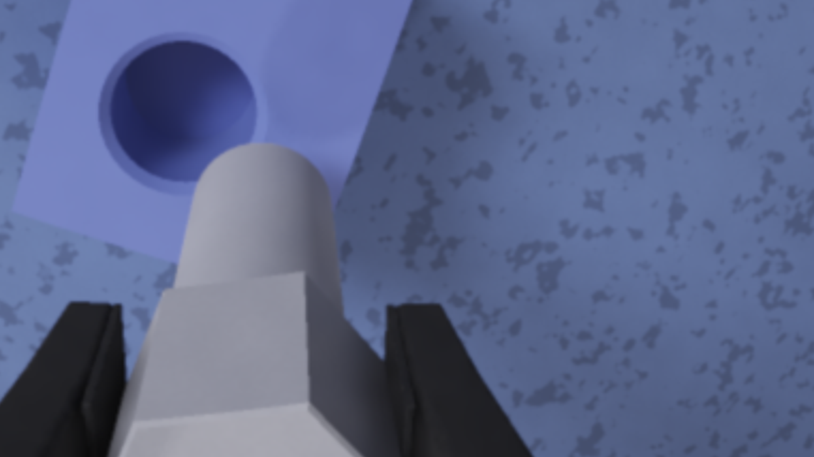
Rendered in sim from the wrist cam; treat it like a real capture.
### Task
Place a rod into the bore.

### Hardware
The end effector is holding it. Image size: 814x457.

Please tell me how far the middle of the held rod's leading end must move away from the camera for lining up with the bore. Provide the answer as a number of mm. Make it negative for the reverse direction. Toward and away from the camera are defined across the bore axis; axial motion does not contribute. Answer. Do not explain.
-11.8
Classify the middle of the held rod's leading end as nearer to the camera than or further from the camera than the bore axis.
Further
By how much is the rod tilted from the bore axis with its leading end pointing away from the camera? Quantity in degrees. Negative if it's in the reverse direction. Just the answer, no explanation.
-1.1
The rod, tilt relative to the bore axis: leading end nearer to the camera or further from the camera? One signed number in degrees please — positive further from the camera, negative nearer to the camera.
-1.1
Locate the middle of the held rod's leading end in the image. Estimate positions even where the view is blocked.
(262, 203)
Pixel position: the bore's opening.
(182, 115)
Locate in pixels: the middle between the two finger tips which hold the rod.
(254, 381)
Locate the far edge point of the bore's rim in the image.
(179, 185)
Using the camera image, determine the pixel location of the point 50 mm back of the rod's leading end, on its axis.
(255, 342)
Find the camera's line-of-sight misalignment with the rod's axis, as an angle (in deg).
22.1°
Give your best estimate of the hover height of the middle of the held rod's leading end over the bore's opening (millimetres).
11.8 mm
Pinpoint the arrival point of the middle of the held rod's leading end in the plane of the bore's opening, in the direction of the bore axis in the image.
(261, 181)
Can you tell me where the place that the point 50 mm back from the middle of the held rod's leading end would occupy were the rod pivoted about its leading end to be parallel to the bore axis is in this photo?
(268, 337)
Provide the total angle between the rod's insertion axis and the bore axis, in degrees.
2.2°
